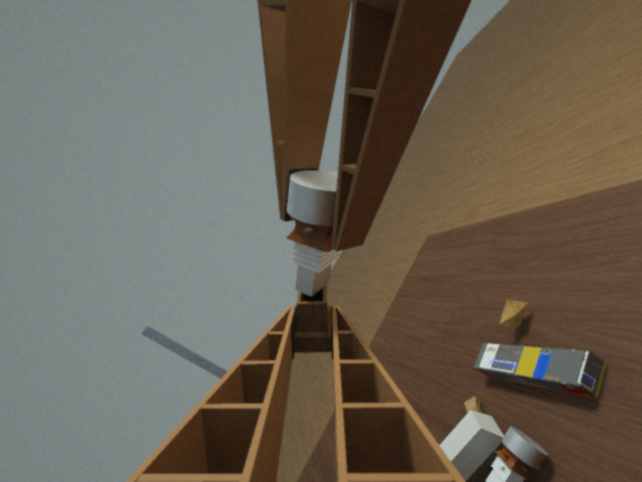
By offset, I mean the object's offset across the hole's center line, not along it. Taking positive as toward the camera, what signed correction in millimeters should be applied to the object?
+1.7 mm
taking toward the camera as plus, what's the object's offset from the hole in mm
-1.7 mm
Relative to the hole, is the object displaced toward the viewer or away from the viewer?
Away from the viewer
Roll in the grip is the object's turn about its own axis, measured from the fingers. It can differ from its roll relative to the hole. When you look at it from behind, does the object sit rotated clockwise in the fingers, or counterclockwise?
counterclockwise
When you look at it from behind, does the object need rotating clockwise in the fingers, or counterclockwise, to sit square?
clockwise
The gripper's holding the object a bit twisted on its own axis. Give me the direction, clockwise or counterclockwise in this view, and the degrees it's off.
Counterclockwise, 20°
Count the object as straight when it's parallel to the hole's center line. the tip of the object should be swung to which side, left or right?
right
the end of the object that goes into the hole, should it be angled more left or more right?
right
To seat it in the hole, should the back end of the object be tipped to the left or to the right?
left
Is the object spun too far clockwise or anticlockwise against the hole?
clockwise
